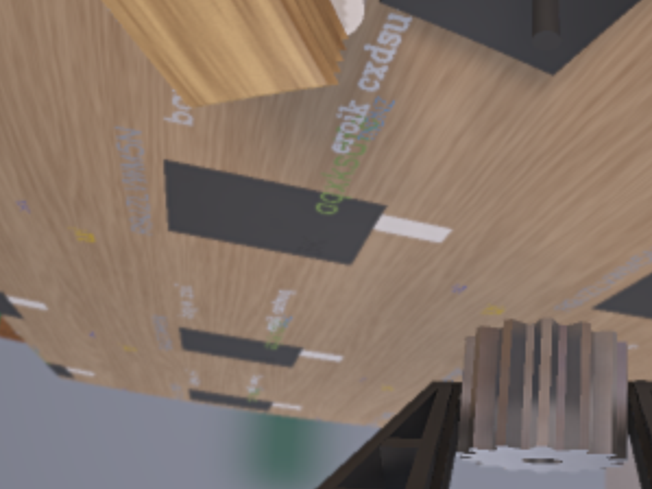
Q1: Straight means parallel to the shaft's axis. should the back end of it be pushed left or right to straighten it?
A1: right
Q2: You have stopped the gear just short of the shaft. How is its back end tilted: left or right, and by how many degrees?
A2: Left, 3°
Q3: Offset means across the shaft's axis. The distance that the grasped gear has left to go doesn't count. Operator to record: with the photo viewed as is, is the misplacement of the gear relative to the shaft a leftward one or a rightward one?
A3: Leftward
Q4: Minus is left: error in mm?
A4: -1.2 mm
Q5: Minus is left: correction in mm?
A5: 1.2 mm
